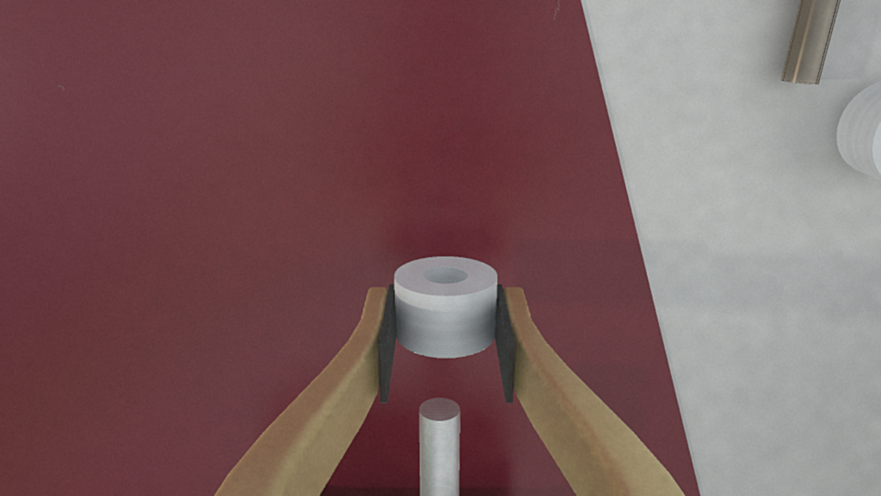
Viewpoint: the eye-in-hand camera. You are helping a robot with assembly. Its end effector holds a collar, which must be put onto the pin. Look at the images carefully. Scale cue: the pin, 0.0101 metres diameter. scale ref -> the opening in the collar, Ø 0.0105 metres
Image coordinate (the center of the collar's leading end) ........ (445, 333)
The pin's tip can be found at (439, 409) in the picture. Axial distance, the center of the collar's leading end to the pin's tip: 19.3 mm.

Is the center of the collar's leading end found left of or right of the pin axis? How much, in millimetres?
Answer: 1.5 mm right
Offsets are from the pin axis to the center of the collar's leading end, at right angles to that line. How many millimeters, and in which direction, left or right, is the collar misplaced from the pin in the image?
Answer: 1.5 mm, right
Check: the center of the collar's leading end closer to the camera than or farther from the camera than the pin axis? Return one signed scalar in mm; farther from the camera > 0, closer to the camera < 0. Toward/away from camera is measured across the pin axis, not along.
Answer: 2.9
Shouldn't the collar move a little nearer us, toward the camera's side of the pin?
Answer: Yes
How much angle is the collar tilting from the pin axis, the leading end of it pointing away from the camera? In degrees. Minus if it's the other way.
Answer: 0
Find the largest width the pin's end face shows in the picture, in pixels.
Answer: 40
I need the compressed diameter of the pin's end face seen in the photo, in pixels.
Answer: 23
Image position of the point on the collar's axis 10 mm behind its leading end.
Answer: (445, 295)
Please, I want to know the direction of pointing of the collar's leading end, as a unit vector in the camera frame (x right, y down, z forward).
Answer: [0.00, 0.94, 0.34]
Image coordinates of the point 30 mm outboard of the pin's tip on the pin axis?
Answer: (439, 298)
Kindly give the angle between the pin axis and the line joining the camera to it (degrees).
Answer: 56
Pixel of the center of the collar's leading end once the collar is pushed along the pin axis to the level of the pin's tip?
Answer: (445, 402)
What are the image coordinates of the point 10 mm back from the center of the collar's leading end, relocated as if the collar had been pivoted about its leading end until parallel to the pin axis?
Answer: (445, 295)
